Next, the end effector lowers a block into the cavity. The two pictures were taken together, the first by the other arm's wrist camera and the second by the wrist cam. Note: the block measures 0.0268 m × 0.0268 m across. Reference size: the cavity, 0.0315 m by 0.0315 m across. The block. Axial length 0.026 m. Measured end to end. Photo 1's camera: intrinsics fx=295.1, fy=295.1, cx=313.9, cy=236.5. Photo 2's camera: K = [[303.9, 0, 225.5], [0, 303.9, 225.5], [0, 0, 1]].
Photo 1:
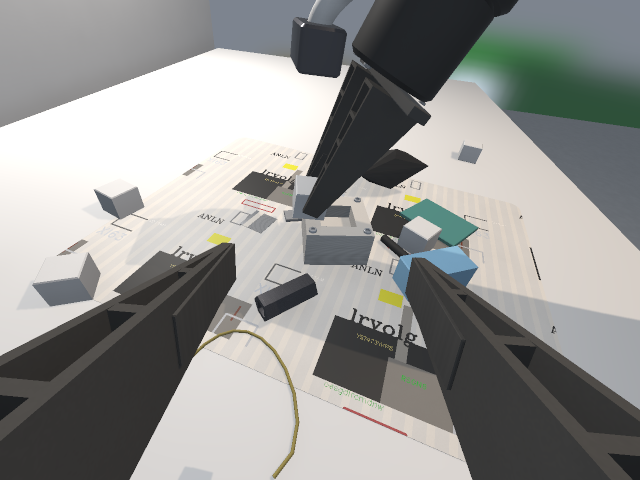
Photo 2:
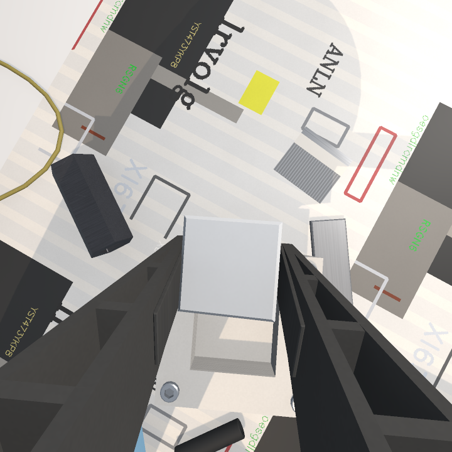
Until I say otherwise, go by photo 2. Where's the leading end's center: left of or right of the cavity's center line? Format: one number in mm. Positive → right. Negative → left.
1

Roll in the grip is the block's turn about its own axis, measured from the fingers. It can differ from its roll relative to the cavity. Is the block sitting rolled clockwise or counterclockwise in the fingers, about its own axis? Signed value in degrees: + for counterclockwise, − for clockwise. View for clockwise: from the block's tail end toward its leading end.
0.2

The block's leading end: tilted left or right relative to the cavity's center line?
right

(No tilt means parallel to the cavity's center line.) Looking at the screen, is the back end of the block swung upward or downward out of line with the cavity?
downward

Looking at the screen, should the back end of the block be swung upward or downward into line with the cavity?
upward

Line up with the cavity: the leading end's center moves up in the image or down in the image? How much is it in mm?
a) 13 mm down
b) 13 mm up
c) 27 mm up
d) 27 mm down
d

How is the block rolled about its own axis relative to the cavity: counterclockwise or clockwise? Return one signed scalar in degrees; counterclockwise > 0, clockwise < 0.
-0.2

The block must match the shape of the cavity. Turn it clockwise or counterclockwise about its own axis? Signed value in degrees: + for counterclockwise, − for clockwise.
0.2
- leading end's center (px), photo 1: [307, 209]
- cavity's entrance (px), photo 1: [336, 215]
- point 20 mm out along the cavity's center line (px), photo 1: [340, 197]
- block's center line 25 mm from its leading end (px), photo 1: [312, 186]
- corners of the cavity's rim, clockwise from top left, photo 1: [318, 205], [351, 206], [356, 226], [321, 226]
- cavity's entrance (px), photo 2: [235, 330]
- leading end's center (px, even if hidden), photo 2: [237, 257]
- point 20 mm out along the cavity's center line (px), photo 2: [235, 348]
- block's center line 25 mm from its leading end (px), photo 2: [228, 267]
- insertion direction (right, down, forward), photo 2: [0.03, 0.06, 1.00]
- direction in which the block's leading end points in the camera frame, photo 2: [0.13, -0.01, 0.99]
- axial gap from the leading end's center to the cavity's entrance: 7 mm
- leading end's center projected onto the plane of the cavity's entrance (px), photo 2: [237, 256]
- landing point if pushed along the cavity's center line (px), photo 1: [307, 215]

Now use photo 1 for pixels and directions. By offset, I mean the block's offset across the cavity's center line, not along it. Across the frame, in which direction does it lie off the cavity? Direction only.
left

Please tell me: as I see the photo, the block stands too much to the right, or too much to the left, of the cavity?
Too much to the left
